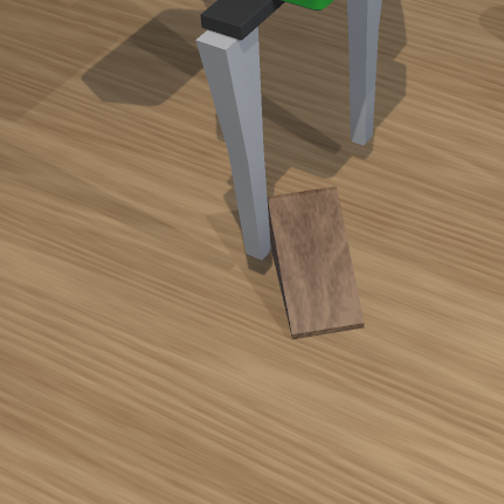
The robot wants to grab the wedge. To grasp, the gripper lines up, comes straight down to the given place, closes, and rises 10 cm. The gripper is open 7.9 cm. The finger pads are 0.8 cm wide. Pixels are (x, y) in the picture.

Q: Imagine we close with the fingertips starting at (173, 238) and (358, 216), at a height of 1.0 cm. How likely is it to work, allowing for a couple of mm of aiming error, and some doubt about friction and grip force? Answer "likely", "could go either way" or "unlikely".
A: unlikely
